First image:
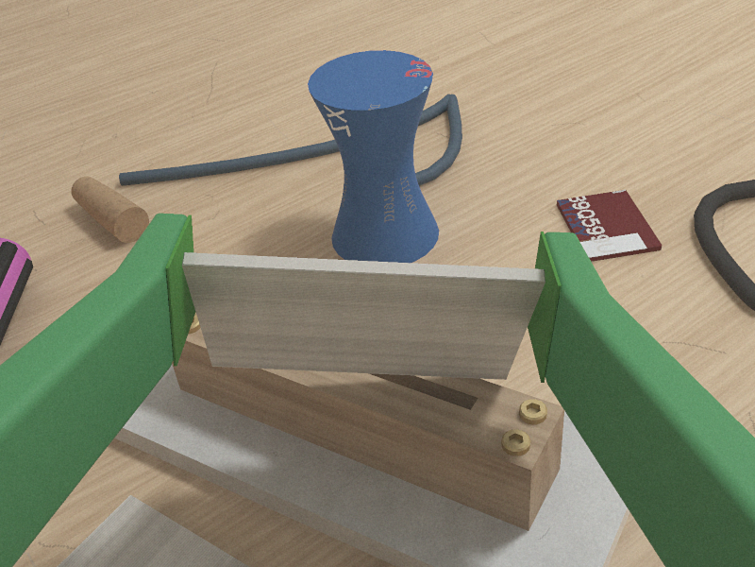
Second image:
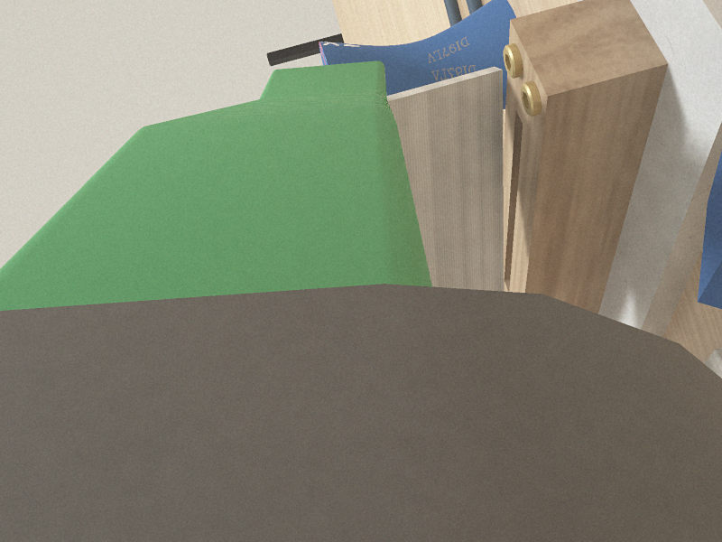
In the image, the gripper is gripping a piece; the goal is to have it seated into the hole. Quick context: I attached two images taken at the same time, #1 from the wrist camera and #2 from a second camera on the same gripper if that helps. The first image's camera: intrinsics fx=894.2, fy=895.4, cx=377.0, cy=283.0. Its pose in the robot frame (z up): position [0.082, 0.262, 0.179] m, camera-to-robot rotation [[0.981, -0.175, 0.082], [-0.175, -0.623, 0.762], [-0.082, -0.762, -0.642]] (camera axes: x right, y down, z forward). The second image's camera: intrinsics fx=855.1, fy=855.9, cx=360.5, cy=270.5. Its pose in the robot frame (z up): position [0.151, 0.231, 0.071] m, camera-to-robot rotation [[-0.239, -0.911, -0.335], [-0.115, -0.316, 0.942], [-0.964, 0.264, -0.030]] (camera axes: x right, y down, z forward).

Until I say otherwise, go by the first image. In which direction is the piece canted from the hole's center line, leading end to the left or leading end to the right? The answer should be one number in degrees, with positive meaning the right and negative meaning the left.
-4
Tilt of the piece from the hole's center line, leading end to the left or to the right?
left
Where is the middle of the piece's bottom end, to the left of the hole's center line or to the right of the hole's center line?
right
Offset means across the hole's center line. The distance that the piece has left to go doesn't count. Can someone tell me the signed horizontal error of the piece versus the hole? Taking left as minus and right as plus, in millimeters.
+3 mm
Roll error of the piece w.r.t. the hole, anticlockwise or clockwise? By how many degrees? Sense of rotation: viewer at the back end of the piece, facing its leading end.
anticlockwise, 27 deg
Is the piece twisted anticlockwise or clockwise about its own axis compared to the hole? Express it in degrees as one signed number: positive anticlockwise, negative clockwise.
27
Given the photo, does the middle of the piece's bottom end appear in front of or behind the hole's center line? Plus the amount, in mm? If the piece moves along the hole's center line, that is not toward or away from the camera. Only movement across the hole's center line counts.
in front, 9 mm
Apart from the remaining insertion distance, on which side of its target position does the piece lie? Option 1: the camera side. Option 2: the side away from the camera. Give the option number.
1
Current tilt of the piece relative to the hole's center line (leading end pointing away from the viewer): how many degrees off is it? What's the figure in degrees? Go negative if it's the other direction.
21
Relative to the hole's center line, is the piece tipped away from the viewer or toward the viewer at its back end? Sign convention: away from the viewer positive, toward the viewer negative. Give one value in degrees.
-21
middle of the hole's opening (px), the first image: (344, 358)
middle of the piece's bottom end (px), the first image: (359, 367)
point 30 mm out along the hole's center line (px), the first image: (329, 260)
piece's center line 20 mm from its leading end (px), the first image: (361, 328)
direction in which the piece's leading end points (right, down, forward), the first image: [-0.04, 0.49, 0.87]
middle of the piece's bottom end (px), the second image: (500, 218)
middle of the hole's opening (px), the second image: (512, 214)
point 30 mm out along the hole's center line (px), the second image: (385, 248)
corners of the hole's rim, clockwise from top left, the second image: (515, 109), (522, 124), (509, 292), (504, 280)
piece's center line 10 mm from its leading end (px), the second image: (462, 232)
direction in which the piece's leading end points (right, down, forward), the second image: [0.87, -0.31, 0.38]
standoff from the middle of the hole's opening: 5 mm
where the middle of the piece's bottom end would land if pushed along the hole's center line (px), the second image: (521, 212)
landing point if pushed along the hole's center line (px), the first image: (361, 382)
